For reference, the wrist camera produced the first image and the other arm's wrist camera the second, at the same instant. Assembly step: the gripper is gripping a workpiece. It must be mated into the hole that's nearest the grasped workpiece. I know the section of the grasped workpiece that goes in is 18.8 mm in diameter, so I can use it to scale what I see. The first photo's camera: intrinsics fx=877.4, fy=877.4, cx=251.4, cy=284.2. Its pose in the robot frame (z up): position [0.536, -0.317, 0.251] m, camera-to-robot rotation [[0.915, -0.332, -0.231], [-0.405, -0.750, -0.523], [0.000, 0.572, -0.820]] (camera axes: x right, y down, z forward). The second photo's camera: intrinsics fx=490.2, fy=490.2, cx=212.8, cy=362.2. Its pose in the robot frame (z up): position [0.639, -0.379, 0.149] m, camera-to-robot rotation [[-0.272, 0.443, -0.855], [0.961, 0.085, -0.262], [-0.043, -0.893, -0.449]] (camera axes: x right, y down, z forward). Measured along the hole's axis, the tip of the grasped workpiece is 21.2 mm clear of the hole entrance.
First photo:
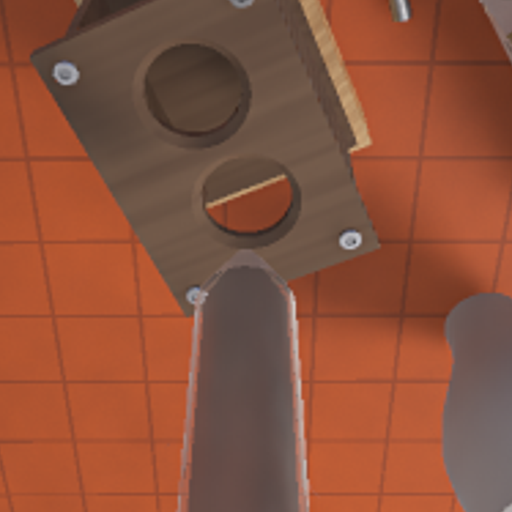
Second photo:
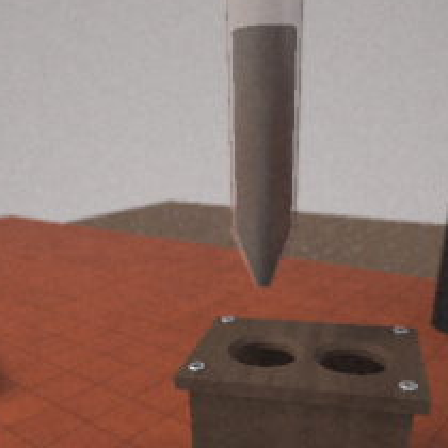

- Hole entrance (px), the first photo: (246, 202)
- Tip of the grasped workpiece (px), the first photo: (246, 258)
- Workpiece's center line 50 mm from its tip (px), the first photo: (244, 432)
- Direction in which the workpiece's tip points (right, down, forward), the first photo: [0.00, -0.57, 0.82]
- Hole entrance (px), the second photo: (265, 349)
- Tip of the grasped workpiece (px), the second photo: (263, 286)
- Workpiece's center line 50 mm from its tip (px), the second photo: (263, 103)
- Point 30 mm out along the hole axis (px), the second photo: (265, 258)
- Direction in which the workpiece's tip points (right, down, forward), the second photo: [0.04, 0.89, 0.45]
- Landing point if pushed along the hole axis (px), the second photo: (263, 348)
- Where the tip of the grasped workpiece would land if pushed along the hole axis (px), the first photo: (246, 206)

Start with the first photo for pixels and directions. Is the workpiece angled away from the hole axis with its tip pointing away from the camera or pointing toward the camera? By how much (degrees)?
0.0 degrees

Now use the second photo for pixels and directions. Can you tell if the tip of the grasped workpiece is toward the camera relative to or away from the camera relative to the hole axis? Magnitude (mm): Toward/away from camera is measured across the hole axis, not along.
Away, 0.5 mm
